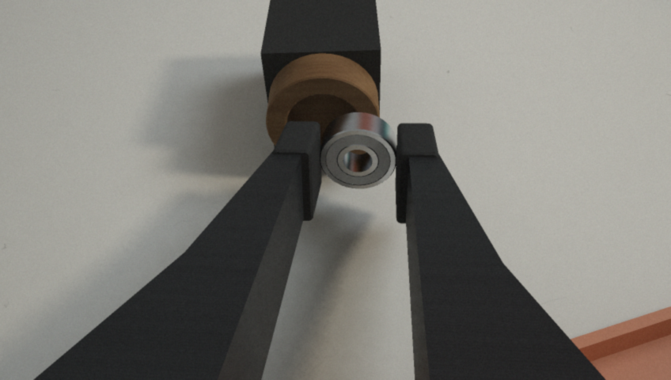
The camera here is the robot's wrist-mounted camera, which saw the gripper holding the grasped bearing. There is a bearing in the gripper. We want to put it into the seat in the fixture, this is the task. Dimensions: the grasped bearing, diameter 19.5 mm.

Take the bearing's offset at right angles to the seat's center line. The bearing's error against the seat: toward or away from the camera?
Toward
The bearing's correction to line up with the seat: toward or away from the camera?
Away
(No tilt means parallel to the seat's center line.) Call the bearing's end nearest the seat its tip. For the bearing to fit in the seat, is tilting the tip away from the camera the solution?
No
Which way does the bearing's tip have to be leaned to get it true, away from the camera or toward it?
Toward
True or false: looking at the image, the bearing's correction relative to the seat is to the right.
False
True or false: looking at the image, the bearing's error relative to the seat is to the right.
True
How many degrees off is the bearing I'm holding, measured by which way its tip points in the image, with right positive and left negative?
4°
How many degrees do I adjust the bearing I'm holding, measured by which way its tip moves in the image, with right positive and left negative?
-4°
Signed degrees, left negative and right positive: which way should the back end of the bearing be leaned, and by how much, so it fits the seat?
+4°
